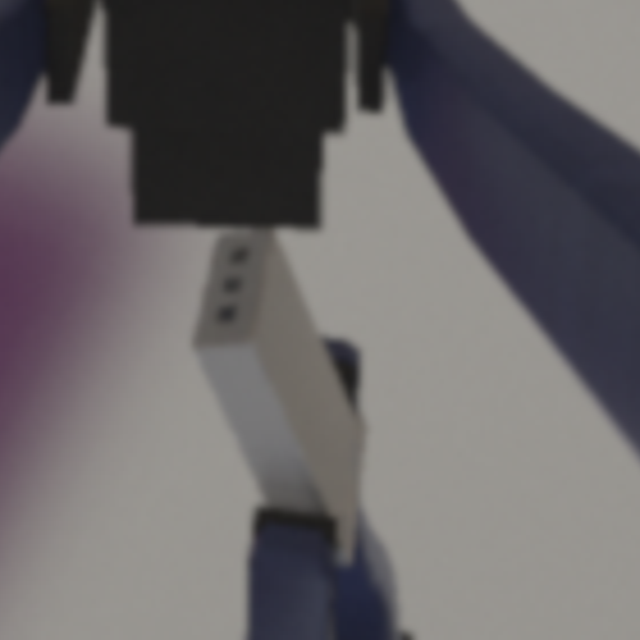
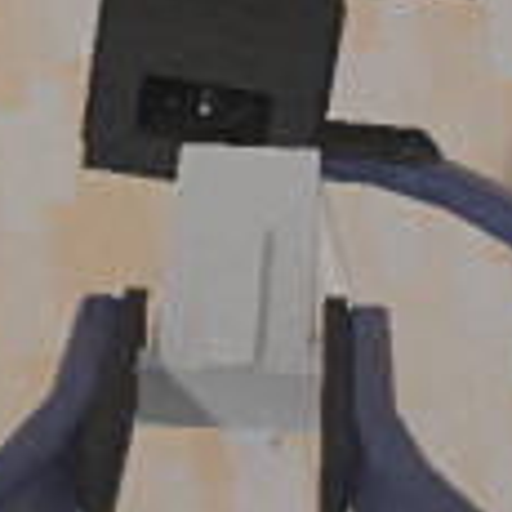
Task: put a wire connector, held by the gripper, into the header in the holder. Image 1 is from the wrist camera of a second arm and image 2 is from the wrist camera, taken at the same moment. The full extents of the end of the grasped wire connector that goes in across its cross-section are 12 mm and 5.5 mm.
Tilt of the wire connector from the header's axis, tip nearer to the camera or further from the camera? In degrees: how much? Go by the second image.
18.4° nearer
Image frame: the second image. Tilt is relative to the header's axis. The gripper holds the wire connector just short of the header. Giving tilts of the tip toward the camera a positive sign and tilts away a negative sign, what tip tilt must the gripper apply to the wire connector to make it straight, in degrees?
-18.4°
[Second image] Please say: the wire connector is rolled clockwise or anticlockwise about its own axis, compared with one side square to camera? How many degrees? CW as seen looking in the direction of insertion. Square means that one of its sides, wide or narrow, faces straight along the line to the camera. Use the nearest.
3.4° anticlockwise
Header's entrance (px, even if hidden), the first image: [233, 131]
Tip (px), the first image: [233, 284]
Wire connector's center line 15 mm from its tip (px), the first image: [286, 403]
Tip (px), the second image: [251, 169]
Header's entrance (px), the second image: [203, 114]
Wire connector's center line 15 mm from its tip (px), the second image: [240, 286]
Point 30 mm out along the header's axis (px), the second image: [176, 233]
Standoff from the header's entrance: 12.3 mm
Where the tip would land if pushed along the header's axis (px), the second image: [256, 125]
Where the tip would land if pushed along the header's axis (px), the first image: [233, 177]
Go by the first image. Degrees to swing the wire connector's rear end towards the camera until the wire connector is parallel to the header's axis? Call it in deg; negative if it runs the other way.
-2.8
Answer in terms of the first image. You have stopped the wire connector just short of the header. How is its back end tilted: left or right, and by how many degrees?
Right, 18.3°
